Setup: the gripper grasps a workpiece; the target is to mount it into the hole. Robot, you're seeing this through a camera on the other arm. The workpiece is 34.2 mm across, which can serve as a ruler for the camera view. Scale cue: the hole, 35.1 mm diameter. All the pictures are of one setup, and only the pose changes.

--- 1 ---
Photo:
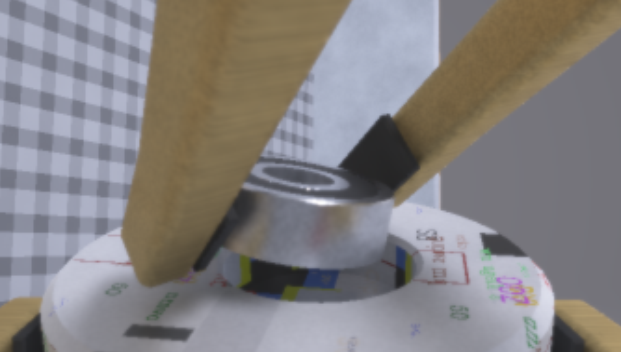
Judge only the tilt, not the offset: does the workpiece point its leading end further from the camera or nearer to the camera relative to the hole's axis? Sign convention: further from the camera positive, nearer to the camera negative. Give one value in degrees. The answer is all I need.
-3

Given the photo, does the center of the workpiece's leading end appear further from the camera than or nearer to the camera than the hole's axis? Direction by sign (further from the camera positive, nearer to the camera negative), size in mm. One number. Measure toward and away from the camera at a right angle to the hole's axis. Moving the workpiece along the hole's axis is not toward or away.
-2

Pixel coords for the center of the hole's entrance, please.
(319, 257)

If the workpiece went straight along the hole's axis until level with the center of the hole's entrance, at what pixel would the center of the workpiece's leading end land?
(289, 261)

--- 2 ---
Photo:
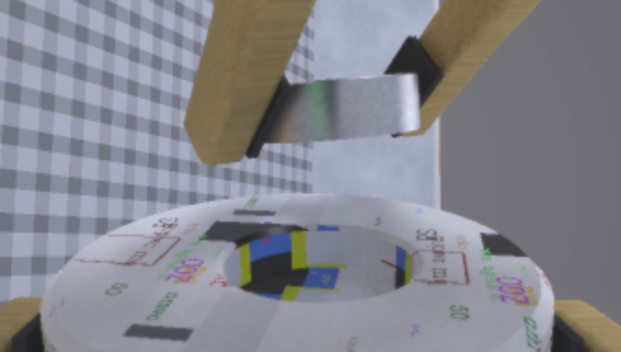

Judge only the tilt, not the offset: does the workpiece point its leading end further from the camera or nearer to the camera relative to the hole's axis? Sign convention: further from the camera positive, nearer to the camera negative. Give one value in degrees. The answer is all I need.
-7

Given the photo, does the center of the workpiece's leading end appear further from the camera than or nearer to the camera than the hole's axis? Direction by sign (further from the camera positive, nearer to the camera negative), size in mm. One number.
17

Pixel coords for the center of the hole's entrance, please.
(319, 257)

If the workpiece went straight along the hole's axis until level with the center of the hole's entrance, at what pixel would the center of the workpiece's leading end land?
(334, 225)

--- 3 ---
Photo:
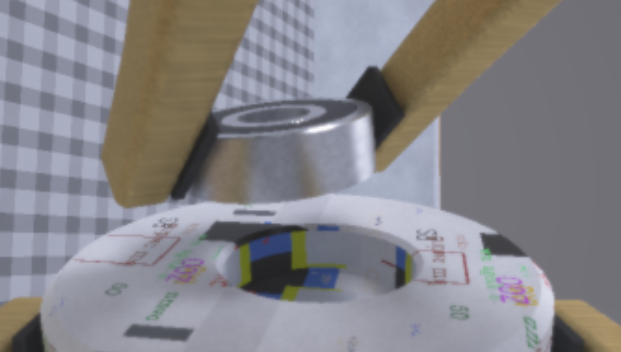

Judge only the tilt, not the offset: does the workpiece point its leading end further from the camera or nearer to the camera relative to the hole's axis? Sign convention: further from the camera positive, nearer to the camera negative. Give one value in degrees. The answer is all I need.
1

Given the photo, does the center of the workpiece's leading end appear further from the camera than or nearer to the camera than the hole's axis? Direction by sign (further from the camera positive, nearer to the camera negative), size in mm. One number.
1

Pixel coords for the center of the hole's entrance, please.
(319, 257)

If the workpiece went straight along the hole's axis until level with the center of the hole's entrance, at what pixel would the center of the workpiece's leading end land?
(282, 255)

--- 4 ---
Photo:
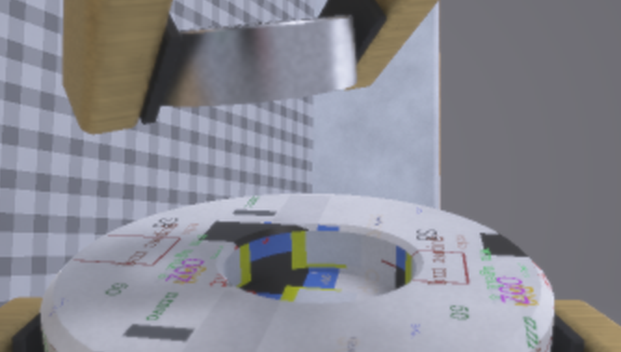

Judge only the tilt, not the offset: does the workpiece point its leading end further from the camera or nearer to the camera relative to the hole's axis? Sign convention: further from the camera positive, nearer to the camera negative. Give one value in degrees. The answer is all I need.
-1

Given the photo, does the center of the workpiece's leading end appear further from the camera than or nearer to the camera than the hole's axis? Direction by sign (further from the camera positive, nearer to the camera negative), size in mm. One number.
-2

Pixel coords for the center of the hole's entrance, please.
(319, 257)

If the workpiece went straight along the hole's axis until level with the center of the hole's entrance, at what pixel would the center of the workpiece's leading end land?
(260, 263)

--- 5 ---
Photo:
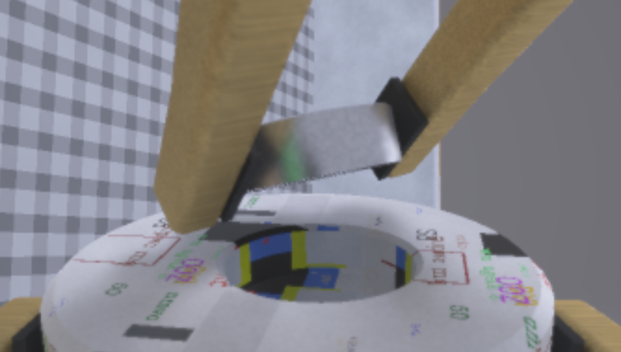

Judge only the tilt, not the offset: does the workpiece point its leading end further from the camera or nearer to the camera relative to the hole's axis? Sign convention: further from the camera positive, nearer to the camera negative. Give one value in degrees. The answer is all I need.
-16

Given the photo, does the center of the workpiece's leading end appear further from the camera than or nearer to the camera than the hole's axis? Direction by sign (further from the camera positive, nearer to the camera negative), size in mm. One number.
8

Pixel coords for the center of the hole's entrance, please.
(319, 257)

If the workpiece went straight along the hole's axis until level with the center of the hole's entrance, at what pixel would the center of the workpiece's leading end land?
(313, 241)

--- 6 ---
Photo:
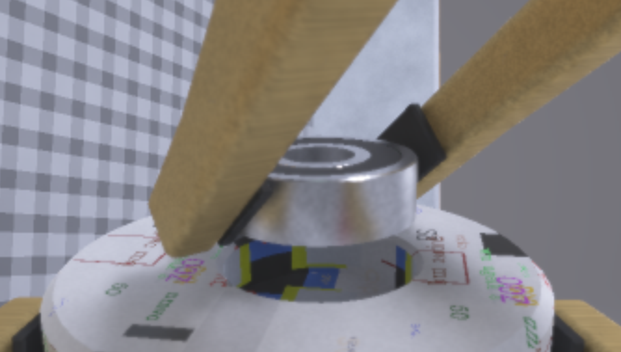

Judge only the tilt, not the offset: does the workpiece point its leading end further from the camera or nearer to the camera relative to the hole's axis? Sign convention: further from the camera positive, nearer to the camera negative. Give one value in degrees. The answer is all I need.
0

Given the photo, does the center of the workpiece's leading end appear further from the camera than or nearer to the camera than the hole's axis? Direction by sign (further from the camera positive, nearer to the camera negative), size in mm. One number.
0

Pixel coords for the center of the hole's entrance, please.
(319, 257)

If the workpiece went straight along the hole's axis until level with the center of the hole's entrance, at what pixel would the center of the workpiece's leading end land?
(319, 257)

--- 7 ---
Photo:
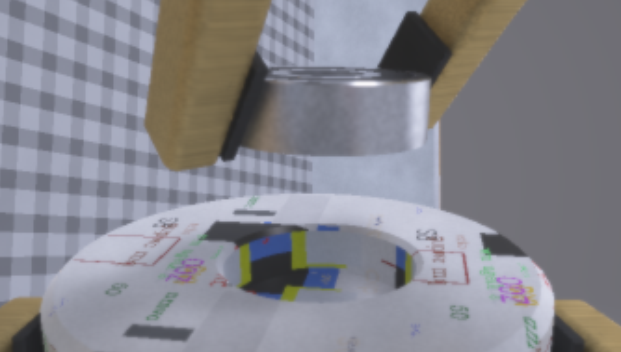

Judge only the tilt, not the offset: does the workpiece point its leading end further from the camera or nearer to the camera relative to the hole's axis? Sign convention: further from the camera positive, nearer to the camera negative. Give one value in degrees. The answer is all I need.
-1

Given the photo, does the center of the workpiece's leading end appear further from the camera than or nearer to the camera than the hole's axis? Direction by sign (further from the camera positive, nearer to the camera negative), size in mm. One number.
-2

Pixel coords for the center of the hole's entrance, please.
(319, 257)

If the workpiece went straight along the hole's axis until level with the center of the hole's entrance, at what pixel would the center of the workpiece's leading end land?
(325, 261)

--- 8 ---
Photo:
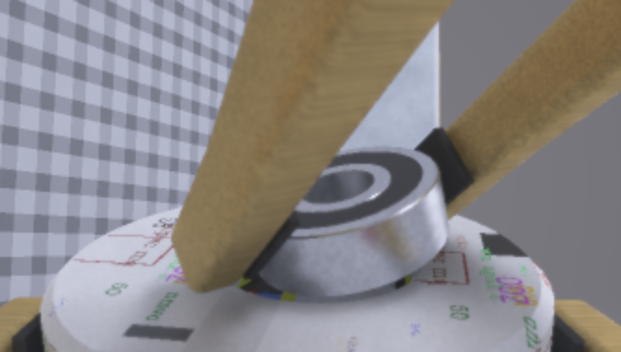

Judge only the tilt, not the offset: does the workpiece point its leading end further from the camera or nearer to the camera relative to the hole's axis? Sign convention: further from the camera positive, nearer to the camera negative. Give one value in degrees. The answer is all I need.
8

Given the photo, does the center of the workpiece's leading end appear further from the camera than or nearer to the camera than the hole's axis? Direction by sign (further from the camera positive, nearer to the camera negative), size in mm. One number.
-3

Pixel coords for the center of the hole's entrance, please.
(319, 257)

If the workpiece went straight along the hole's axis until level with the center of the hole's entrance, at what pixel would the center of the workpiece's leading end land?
(350, 263)
